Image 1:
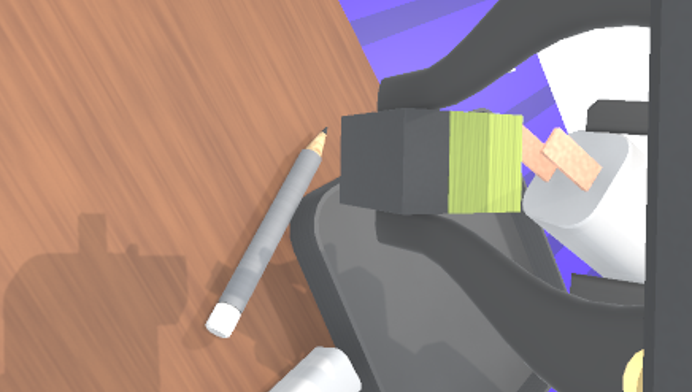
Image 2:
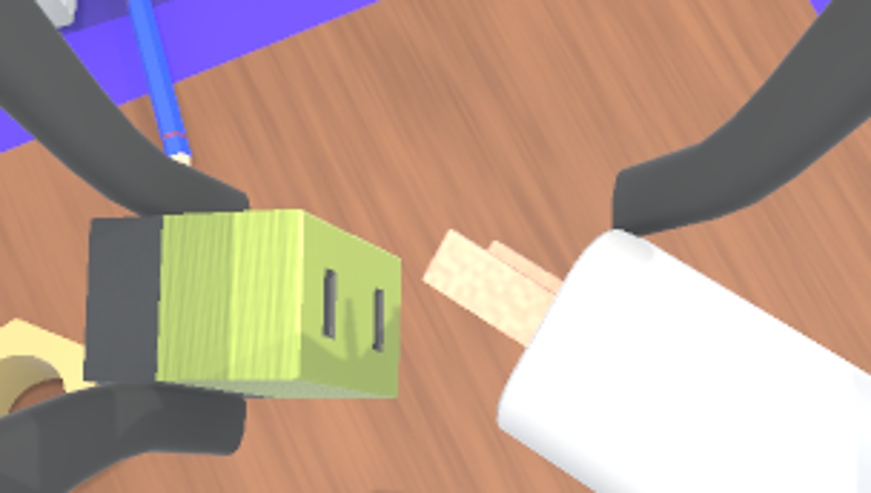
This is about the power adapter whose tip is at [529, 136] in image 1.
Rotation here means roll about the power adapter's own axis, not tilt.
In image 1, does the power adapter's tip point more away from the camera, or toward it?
Toward
